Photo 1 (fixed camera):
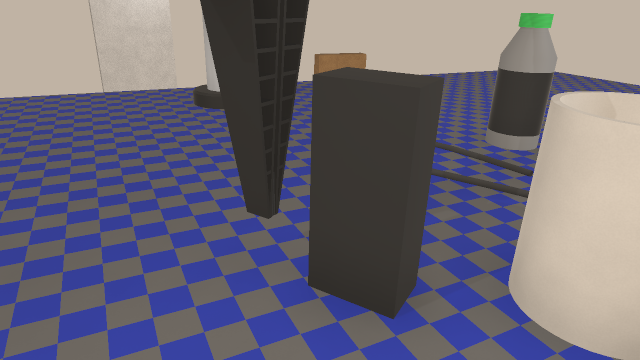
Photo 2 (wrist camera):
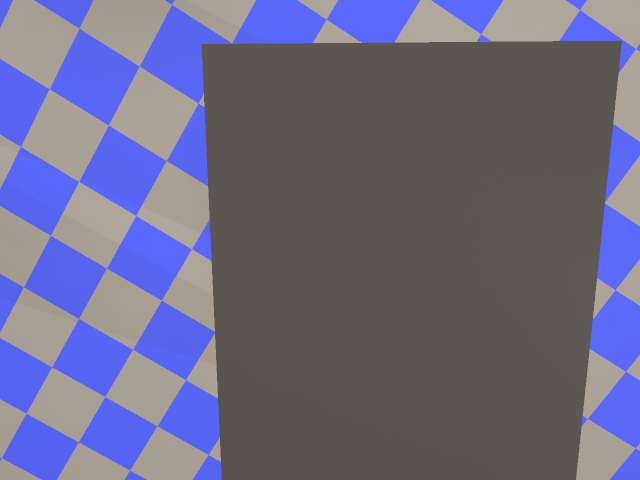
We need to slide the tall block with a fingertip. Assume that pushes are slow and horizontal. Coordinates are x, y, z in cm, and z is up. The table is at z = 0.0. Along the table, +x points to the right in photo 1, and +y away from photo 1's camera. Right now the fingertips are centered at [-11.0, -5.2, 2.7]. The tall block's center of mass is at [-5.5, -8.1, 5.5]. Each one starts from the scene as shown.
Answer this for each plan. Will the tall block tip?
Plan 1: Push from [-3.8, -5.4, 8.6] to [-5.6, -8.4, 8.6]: Yes
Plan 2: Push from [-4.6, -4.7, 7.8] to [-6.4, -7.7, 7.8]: Yes
